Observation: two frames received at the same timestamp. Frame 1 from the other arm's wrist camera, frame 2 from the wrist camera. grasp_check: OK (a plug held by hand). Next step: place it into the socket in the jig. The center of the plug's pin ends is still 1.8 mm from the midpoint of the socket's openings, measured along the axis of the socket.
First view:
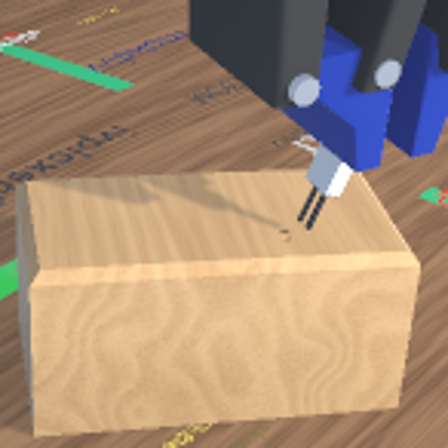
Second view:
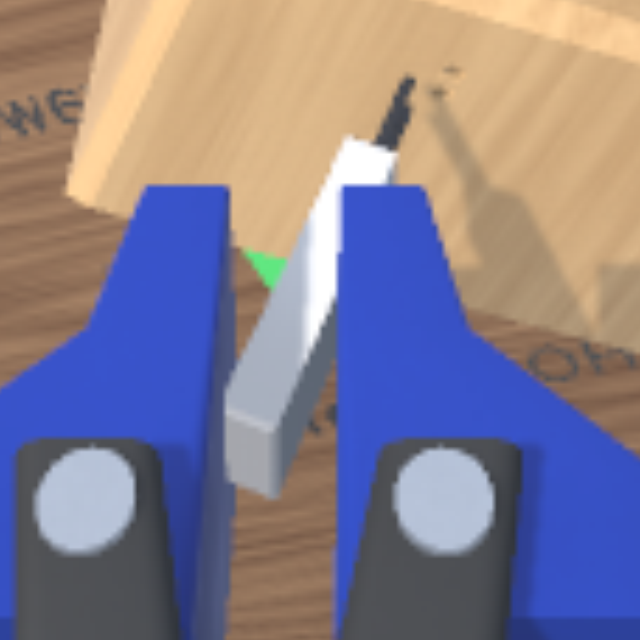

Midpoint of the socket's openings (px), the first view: (285, 234)
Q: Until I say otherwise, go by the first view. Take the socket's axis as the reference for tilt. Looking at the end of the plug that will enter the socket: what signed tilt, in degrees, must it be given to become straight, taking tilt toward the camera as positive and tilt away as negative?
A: -6.1°
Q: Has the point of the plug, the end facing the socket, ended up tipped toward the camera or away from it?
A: Toward the camera
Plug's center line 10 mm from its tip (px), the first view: (327, 175)
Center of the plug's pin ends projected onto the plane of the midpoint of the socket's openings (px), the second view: (408, 72)
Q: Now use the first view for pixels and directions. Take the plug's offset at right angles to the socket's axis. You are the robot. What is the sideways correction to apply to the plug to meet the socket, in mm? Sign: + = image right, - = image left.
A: -3 mm
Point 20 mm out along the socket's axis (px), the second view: (451, 364)
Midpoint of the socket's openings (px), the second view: (447, 84)
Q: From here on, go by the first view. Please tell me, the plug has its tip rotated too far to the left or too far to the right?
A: Too far to the left.
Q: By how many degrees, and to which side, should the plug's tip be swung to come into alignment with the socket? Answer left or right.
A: 19.0 degrees, right
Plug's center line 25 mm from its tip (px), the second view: (266, 410)
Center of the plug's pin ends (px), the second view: (408, 94)
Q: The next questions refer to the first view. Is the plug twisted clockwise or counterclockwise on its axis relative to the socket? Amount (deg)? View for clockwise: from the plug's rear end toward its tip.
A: Can't tell exactly from this view: somewhere between 10.0° counterclockwise and 46.0° counterclockwise. A closer look or another angle would help.
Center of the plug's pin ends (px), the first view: (303, 224)
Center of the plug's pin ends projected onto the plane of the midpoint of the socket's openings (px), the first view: (302, 234)
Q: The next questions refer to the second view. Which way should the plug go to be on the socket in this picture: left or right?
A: right
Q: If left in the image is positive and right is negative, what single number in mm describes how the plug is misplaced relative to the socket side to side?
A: +3 mm
